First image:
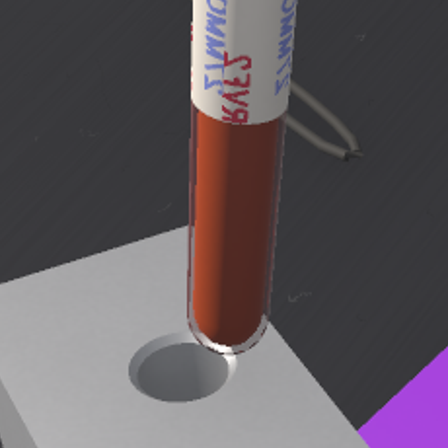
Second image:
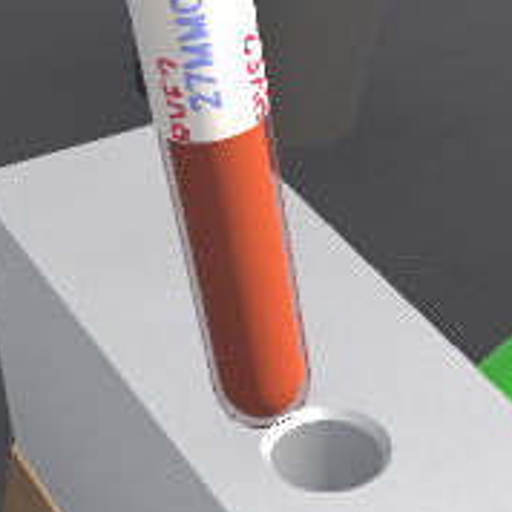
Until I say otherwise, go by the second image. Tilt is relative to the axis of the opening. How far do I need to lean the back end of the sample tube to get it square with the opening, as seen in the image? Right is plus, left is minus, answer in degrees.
8°
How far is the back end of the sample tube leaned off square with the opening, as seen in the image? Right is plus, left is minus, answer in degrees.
-8°
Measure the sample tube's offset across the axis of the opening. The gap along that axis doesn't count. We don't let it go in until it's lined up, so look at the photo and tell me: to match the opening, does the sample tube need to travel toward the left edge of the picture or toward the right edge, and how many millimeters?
Toward the right edge, 5 mm
